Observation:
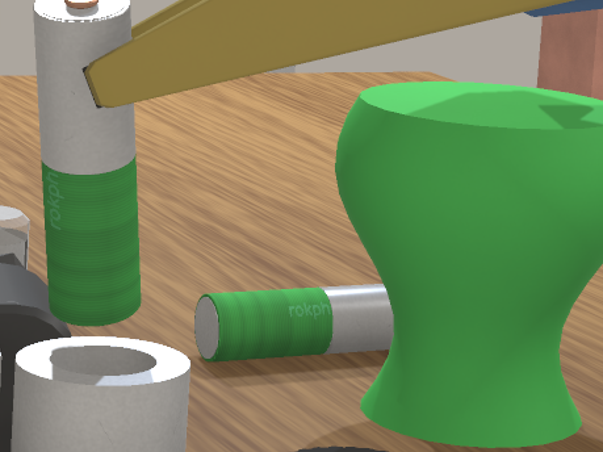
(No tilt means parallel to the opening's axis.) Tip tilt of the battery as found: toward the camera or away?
As found, the tip is tilted 15° away from the camera.

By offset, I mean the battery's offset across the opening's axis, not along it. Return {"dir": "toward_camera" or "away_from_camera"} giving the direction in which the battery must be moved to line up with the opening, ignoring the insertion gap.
{"dir": "toward_camera"}

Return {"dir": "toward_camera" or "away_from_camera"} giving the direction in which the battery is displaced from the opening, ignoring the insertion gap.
{"dir": "away_from_camera"}

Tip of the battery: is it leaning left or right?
Right.

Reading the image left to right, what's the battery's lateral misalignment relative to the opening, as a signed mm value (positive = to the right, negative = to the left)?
-2.1 mm

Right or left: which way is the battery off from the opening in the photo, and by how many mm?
Left, 2.1 mm
